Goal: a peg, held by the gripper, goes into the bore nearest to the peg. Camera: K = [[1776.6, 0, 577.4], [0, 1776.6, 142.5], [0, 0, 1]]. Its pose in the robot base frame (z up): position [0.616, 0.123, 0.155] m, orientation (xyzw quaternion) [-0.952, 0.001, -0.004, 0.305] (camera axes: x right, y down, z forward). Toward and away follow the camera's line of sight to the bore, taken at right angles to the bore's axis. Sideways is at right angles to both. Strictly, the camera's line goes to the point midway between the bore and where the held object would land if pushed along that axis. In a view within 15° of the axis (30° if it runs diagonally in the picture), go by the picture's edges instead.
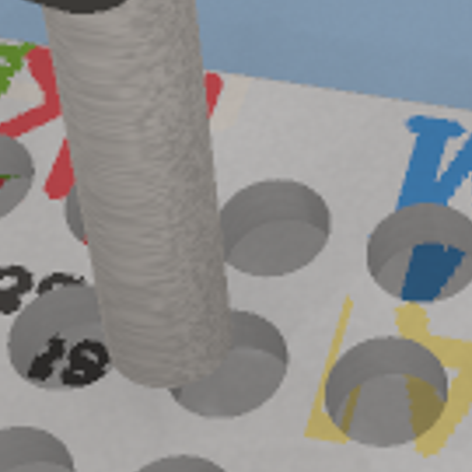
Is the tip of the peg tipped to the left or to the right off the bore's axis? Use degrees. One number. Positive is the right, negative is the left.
-7
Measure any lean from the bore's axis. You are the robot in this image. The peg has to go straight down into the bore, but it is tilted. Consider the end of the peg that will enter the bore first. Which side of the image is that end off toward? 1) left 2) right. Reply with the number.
1
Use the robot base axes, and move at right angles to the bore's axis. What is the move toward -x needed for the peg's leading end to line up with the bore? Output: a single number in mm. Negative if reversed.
-3.8
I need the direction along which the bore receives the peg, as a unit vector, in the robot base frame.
[0.00, 0.00, -1.00]
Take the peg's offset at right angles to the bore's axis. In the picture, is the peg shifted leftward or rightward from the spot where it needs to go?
It's shifted leftward.
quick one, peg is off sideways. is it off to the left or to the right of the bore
to the left
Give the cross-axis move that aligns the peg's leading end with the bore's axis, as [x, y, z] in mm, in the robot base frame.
[3.8, 0.0, 0.0]
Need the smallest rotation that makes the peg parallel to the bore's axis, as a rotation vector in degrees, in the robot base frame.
[10, -4, 0]
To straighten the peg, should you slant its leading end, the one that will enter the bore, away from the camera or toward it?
away
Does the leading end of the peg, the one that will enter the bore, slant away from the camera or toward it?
toward
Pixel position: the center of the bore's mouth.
(226, 363)
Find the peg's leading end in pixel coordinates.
(170, 338)
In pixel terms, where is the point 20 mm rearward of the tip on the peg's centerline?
(143, 160)
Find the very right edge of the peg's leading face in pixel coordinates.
(230, 322)
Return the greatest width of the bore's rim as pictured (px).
125
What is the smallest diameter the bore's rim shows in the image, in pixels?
105
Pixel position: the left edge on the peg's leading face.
(108, 355)
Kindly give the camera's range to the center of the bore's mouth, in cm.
14.7 cm
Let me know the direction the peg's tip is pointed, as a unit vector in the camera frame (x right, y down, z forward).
[-0.07, 0.71, 0.70]
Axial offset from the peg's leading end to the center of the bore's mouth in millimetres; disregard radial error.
4.0 mm
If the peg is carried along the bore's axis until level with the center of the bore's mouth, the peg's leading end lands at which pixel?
(179, 363)
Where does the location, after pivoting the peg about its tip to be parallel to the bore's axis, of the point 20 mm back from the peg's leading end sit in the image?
(118, 197)
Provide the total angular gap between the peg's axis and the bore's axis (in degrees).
10
